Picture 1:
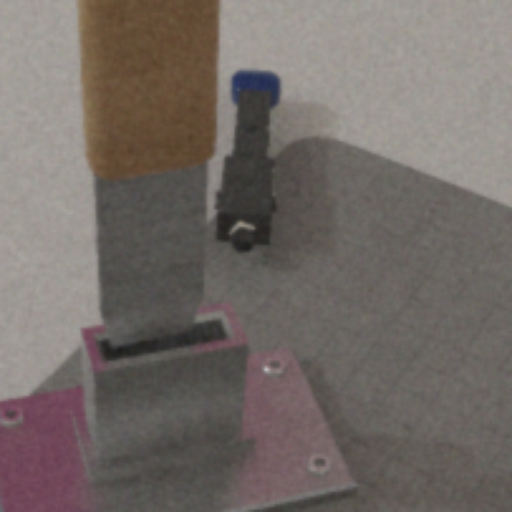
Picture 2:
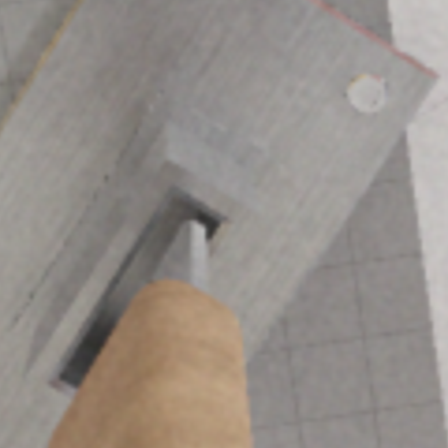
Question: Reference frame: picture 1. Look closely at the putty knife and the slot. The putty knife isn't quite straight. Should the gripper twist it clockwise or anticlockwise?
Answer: clockwise
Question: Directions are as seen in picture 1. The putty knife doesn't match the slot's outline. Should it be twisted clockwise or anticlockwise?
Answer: clockwise
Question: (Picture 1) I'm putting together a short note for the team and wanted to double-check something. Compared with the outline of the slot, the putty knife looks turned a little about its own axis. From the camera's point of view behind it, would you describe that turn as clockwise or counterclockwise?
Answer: Counterclockwise
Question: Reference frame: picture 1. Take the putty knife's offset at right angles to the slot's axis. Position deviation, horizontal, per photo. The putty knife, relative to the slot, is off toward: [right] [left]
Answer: Left
